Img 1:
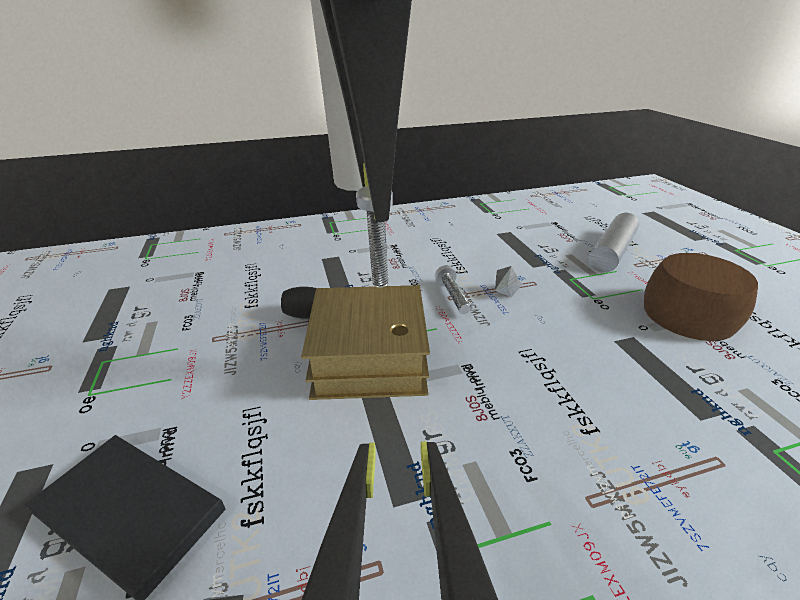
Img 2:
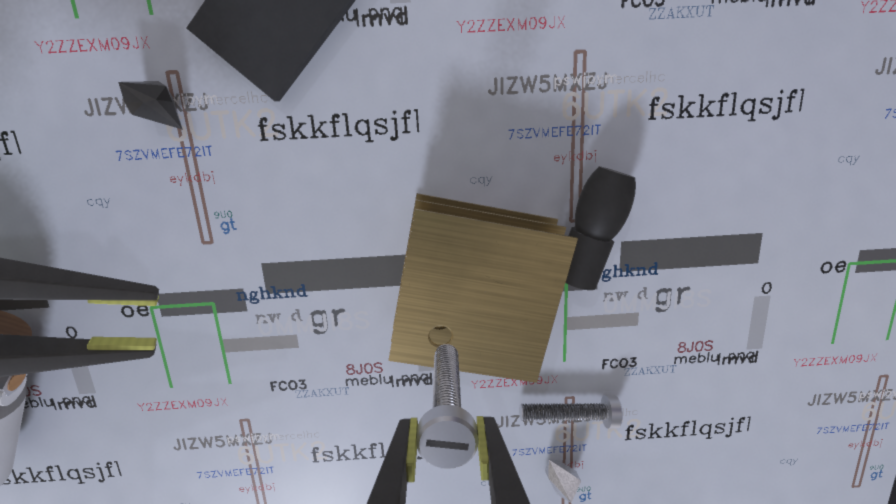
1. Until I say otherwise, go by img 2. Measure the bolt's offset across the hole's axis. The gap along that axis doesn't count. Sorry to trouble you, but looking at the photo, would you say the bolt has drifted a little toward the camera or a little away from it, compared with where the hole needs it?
toward
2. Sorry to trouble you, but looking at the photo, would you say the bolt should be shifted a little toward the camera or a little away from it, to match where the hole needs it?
away
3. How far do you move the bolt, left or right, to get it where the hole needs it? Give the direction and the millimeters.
1.6 mm left
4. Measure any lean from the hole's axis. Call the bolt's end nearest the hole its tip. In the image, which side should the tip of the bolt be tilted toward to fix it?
Left
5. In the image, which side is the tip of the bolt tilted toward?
Right
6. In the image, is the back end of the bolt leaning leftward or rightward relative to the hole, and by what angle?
Leftward, 2°
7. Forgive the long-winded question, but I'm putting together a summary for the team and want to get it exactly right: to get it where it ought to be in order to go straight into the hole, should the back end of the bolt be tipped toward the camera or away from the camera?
Away
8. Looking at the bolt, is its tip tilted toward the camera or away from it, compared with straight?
away
